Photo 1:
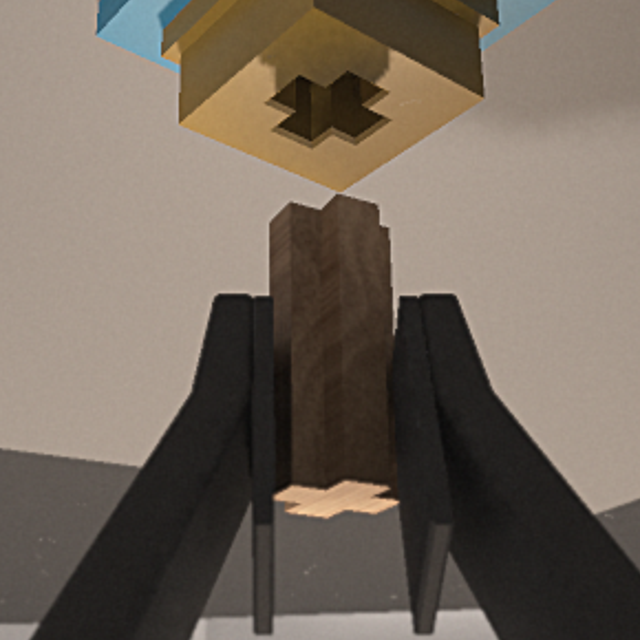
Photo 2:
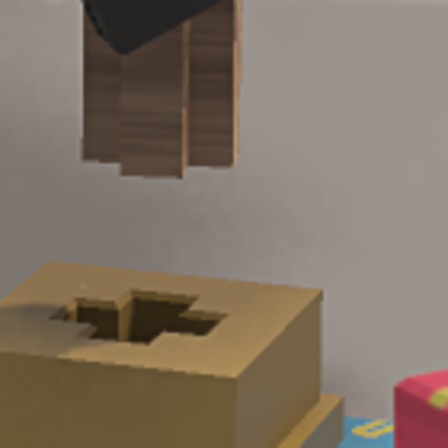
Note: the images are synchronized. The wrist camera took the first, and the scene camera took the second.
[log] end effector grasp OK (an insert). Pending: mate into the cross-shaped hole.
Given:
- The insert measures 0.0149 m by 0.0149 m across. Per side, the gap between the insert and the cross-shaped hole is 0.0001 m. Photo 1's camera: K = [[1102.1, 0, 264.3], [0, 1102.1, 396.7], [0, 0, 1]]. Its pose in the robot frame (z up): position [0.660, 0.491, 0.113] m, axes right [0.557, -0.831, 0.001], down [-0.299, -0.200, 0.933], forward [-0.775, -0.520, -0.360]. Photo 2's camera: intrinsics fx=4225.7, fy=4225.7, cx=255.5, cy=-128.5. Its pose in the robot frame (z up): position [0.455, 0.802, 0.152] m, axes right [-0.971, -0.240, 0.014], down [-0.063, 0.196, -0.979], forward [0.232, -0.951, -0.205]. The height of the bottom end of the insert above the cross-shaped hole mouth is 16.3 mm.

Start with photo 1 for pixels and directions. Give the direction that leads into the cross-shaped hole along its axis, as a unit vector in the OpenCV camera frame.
[0.00, -0.93, 0.36]
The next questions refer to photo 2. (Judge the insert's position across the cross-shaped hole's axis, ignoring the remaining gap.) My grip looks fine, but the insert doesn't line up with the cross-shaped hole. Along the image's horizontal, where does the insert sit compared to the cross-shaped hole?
To the right of it.
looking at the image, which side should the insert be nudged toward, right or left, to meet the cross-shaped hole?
left
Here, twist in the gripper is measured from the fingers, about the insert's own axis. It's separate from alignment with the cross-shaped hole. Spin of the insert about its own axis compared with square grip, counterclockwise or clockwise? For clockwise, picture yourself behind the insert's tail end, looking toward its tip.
Clockwise
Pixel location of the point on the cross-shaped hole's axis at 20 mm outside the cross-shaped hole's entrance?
(140, 122)
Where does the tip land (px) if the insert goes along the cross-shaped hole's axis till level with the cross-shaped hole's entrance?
(159, 314)
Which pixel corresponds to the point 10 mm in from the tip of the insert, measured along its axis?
(162, 58)
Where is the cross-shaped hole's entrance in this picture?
(138, 316)
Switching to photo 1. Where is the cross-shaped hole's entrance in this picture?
(328, 111)
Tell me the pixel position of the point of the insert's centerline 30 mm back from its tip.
(334, 440)
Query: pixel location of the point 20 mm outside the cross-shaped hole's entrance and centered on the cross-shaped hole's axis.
(332, 241)
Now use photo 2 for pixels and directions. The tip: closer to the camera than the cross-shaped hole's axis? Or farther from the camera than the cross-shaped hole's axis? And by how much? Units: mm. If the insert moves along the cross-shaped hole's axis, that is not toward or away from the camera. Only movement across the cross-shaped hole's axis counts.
Farther, 1 mm
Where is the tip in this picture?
(161, 156)
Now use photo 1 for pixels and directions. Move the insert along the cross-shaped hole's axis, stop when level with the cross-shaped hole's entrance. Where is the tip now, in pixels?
(326, 121)
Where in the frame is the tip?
(329, 225)
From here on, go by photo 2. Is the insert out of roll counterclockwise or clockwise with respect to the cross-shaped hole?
Counterclockwise
